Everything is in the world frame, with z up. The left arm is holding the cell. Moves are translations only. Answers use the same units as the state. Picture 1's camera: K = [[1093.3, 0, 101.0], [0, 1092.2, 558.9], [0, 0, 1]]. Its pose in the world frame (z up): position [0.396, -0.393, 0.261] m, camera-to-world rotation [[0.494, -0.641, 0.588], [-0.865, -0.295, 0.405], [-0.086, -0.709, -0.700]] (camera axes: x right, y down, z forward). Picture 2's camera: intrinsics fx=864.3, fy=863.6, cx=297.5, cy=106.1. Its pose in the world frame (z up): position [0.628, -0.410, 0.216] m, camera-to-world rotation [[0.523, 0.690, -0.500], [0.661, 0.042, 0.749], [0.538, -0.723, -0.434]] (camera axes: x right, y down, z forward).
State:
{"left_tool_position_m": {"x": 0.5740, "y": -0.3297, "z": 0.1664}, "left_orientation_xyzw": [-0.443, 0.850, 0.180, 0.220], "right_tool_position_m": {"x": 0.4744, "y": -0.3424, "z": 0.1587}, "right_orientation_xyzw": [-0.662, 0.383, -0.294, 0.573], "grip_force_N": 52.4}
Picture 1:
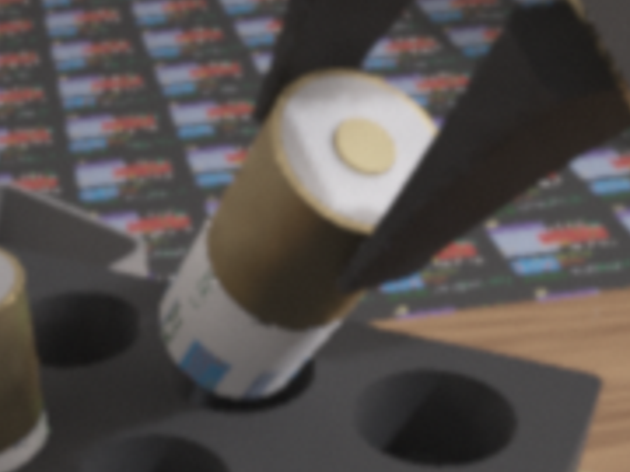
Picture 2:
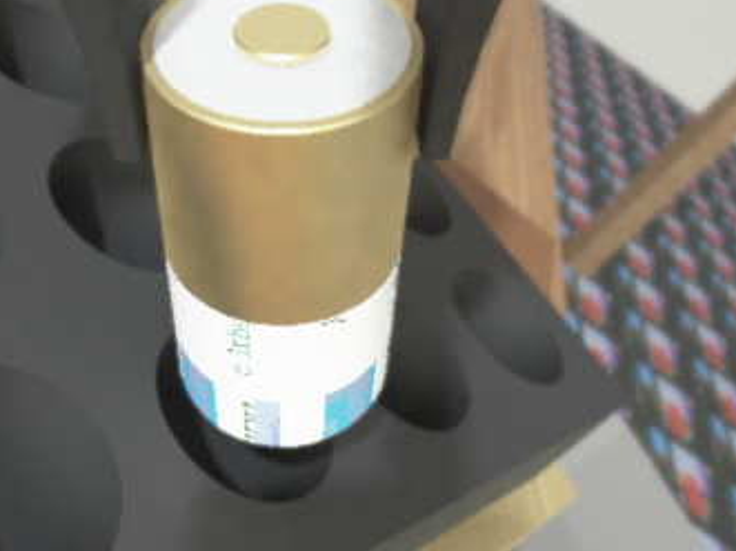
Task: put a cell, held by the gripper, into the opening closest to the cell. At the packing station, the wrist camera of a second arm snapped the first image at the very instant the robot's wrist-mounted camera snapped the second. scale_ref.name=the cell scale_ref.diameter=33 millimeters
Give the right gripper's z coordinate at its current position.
0.1587 m
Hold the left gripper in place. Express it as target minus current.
{"x": 0.0000, "y": 0.0000, "z": 0.0000}
